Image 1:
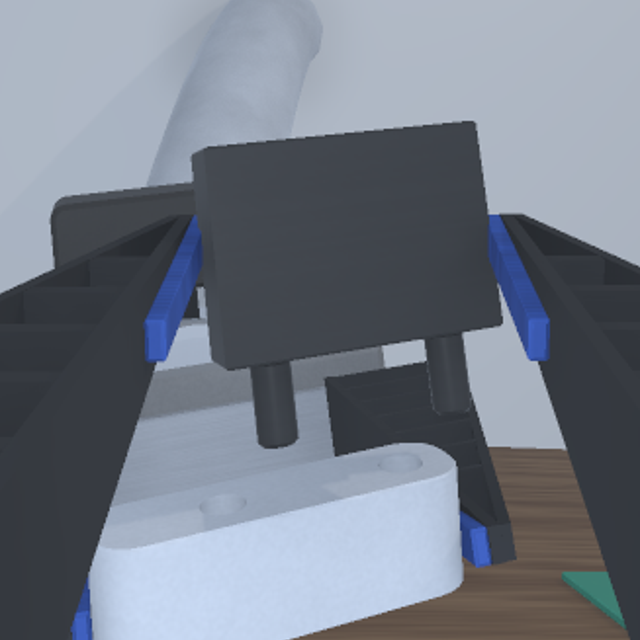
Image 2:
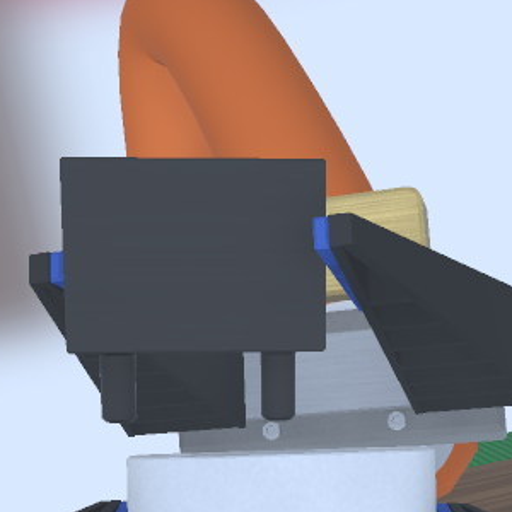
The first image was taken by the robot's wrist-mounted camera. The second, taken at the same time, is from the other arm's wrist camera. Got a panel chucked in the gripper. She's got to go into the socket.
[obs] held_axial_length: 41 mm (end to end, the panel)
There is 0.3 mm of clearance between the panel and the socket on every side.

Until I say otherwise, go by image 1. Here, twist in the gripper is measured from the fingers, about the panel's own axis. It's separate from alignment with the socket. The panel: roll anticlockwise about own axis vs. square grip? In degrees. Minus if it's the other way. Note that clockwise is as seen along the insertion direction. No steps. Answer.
17.1

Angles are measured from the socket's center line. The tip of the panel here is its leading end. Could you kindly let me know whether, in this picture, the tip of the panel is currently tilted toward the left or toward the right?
The tip is tilted toward the right.

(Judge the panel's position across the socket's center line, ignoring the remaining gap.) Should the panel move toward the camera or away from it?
toward

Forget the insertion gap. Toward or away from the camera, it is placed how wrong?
Too far away from the camera

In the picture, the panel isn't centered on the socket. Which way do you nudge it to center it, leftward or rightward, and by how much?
Leftward, 8 mm

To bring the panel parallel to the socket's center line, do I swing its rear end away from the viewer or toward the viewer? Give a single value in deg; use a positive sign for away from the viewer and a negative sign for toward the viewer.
-8.6

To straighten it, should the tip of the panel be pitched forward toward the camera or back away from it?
The tip should be pitched back away from the camera.

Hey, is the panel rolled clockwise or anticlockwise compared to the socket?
clockwise
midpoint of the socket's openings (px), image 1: x=314, y=483
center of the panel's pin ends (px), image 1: x=368, y=427
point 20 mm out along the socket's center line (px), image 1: x=305, y=336
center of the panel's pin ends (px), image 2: x=199, y=419
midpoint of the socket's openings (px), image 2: x=252, y=452
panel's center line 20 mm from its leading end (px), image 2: x=197, y=295
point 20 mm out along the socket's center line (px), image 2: x=250, y=331
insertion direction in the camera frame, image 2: [0.02, 1.00, -0.02]
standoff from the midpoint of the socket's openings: 6 mm
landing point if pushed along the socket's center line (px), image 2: x=200, y=454
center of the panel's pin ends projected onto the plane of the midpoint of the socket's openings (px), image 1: x=370, y=468

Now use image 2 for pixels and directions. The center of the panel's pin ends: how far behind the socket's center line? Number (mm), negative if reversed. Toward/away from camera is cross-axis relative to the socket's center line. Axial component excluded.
-2

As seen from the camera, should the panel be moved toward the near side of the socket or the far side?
far
